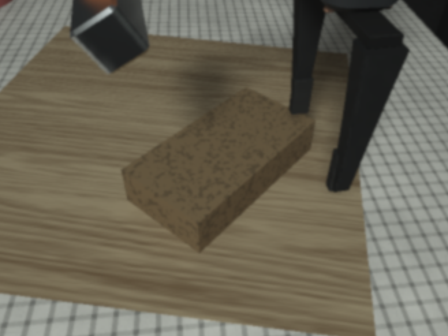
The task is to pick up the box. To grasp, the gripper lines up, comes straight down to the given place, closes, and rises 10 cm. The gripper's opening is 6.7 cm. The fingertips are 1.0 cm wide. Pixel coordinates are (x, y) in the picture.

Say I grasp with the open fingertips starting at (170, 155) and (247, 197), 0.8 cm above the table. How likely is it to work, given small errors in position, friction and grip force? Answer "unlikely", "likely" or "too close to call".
too close to call
